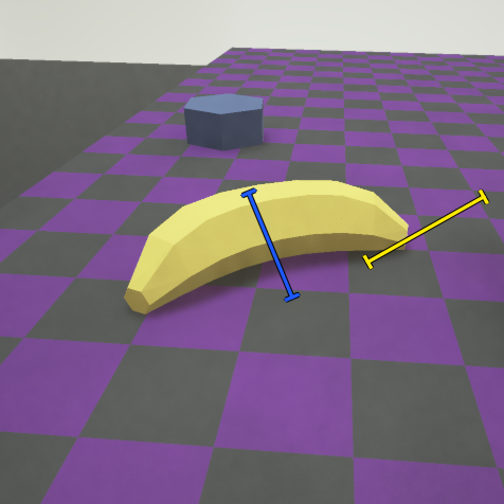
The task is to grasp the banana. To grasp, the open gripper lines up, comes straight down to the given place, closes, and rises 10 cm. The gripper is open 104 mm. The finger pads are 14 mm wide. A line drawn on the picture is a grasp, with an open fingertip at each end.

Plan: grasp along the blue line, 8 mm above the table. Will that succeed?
Yes.
